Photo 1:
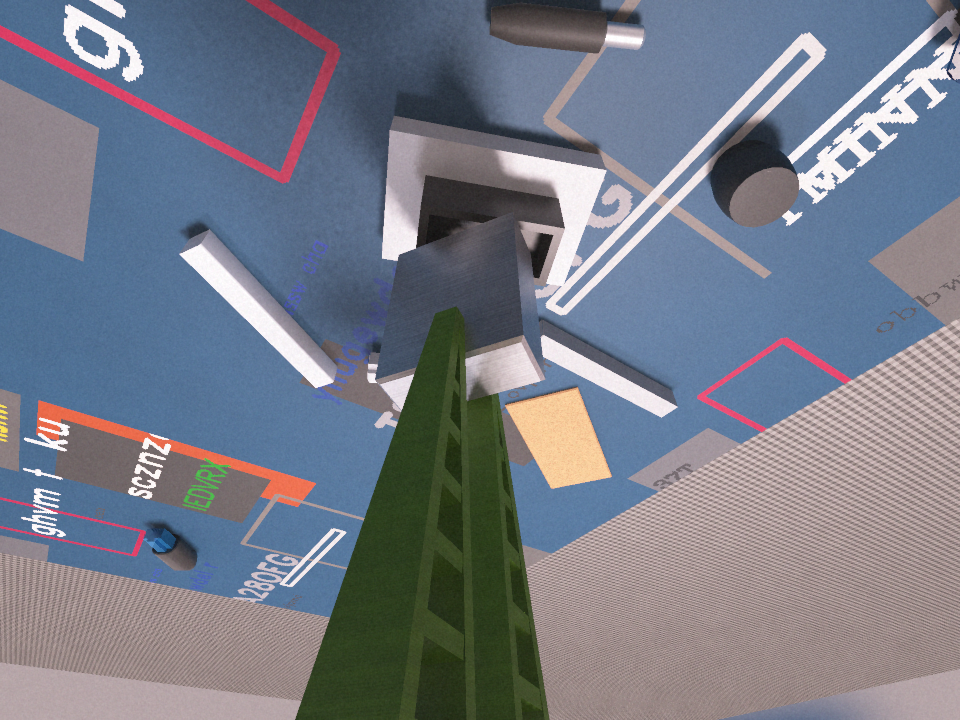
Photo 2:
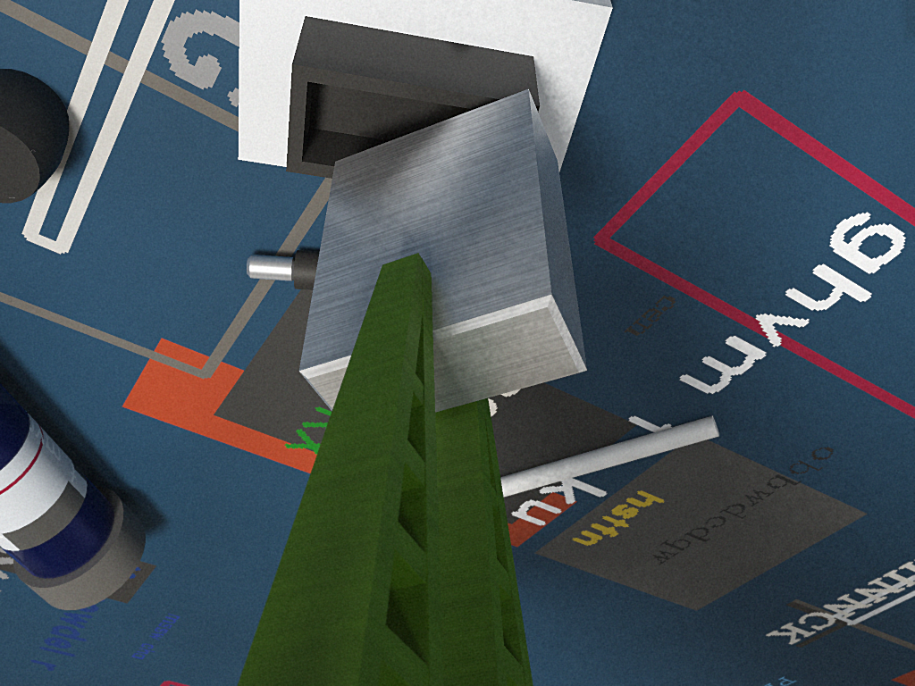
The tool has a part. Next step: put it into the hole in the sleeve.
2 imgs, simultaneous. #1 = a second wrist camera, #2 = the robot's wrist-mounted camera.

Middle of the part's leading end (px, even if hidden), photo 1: (464, 252)
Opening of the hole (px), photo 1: (487, 248)
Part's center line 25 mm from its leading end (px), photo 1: (462, 309)
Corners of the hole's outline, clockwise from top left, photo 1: (429, 214), (553, 235), (539, 278), (423, 260)
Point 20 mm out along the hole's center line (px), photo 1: (487, 290)
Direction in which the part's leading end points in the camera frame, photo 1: [0.00, -0.72, 0.70]
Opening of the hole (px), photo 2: (409, 139)
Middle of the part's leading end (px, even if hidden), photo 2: (446, 158)
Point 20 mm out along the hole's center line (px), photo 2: (404, 210)
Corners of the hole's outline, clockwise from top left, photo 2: (307, 81), (520, 117), (500, 192), (301, 161)
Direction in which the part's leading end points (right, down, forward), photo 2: [0.00, -0.72, 0.70]
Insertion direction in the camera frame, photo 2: [0.00, -0.72, 0.70]
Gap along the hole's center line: 3.9 mm
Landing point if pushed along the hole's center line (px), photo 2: (446, 145)
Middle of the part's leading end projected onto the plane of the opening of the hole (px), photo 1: (465, 244)
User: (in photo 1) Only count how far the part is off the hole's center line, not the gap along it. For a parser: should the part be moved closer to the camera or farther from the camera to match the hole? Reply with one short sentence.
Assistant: It should be moved farther from the camera.
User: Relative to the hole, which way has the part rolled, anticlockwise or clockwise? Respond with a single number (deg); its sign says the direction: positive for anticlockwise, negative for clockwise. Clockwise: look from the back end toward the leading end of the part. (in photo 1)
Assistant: 34
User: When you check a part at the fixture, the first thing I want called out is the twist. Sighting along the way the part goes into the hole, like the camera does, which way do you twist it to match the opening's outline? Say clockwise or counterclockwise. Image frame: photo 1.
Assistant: clockwise
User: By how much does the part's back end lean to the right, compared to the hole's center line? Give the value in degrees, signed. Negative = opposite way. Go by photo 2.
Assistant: 0
